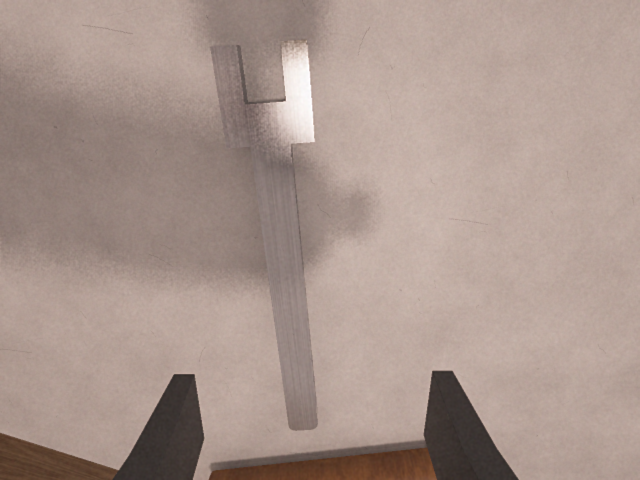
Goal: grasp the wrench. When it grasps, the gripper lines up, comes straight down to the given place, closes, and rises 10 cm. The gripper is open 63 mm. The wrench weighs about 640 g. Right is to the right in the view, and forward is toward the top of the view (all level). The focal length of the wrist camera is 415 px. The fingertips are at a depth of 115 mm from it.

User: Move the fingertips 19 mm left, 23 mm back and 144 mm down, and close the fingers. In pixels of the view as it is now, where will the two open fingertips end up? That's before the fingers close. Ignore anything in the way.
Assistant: [231, 255] and [333, 254]

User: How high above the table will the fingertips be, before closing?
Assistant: 7 mm

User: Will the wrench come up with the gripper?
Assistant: Yes
